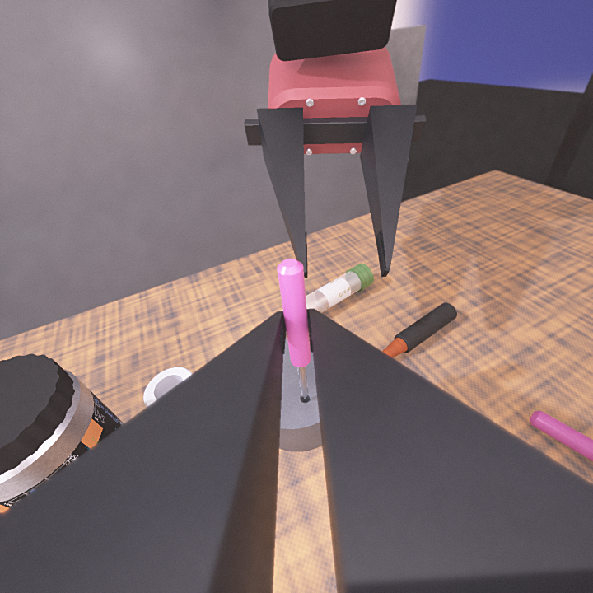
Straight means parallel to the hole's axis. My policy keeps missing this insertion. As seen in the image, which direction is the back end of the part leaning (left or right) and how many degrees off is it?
Right, 1.5 degrees
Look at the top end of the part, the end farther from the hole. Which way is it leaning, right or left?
Right
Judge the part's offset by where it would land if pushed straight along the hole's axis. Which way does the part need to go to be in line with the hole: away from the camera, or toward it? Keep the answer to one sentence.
It needs to go away from the camera.
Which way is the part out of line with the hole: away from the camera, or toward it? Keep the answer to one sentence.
It is out of line toward the camera.
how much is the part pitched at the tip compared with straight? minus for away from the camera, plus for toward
+2.0°
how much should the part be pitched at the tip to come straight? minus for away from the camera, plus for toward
-2.0°
